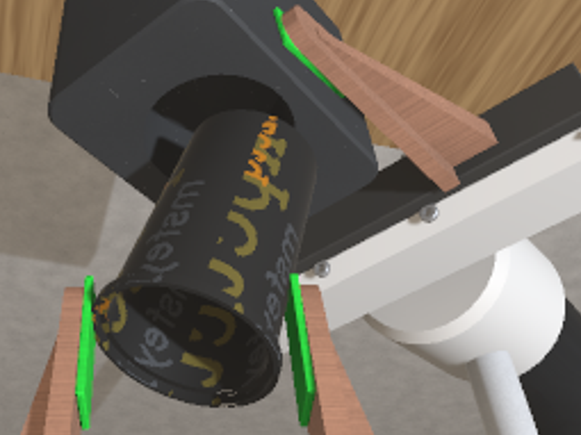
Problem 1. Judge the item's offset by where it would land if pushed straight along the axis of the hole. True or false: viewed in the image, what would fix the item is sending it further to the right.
False
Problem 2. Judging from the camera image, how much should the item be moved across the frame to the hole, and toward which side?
6.4 mm toward the left
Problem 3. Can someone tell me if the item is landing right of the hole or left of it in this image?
It's landing right of it.
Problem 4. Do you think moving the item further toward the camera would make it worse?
No
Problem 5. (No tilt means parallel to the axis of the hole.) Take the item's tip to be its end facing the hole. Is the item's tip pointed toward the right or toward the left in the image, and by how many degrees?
Toward the right, 19°
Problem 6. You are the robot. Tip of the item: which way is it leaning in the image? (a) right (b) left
a
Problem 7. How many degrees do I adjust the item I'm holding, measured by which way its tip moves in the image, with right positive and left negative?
-19°
